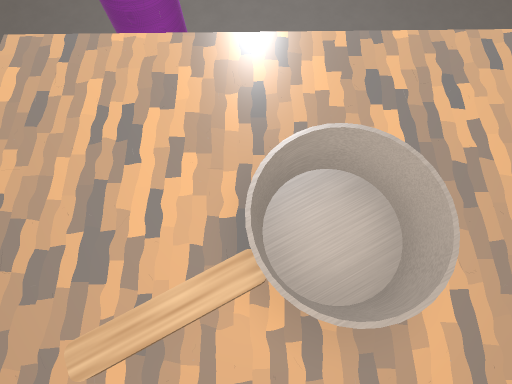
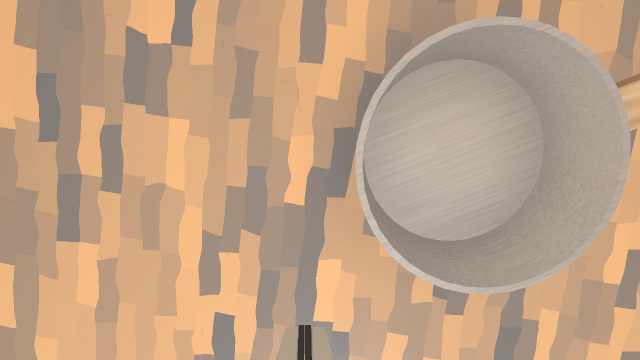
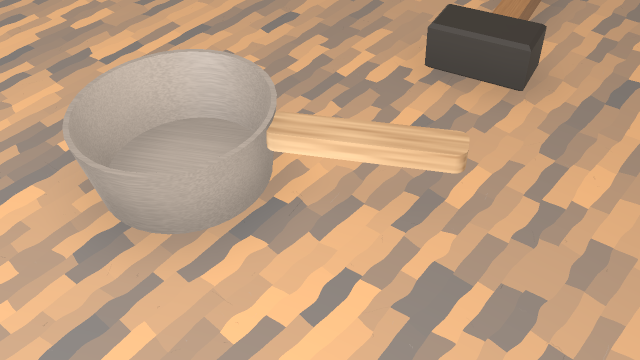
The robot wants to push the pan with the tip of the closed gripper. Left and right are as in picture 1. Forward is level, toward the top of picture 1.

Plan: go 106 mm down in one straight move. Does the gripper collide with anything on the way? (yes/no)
no
